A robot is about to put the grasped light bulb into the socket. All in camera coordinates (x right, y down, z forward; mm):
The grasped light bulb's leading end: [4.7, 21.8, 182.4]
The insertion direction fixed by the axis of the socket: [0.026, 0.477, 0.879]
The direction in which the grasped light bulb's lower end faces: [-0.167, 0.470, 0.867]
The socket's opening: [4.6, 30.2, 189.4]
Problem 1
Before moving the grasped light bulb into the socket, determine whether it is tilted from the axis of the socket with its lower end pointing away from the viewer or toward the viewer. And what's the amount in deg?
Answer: 0 degrees
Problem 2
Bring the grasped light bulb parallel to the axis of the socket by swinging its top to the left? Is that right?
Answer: yes
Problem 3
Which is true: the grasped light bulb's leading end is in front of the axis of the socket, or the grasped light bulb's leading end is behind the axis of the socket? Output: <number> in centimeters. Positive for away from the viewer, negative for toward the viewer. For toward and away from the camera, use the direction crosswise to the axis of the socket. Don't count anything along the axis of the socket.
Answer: 0.41
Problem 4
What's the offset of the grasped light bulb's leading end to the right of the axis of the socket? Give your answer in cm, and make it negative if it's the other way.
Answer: 0.04
